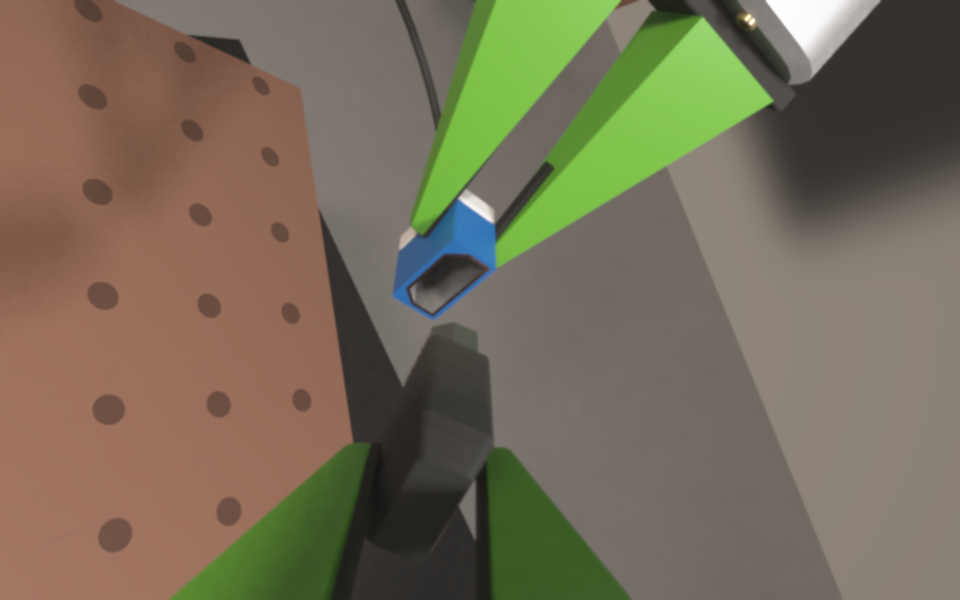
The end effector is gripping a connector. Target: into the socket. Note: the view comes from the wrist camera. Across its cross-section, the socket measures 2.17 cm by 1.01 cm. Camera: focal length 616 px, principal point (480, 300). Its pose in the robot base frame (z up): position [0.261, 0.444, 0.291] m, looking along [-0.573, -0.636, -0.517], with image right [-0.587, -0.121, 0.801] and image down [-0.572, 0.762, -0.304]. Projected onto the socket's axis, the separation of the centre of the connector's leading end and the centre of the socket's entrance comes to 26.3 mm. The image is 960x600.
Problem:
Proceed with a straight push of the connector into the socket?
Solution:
Not yet. Swing the connector's rear end 24.1 deg away from the viewer, pivoting on its tip. Roll it 15.0 deg clockwise, as seen from its rear end. Then push it straight in.
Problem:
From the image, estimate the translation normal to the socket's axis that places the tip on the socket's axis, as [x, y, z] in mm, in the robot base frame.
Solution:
[0.1, 0.0, 0.1]
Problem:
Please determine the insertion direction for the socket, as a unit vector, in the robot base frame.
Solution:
[0.00, -0.99, -0.15]
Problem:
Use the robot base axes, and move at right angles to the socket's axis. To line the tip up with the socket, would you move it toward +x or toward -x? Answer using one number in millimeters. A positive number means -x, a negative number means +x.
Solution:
-0.1
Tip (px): (438, 361)
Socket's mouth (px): (443, 282)
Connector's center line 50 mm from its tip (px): (421, 507)
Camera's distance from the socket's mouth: 16.1 cm
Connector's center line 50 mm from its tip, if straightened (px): (424, 586)
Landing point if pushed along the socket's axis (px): (443, 282)
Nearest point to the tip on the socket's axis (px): (438, 361)
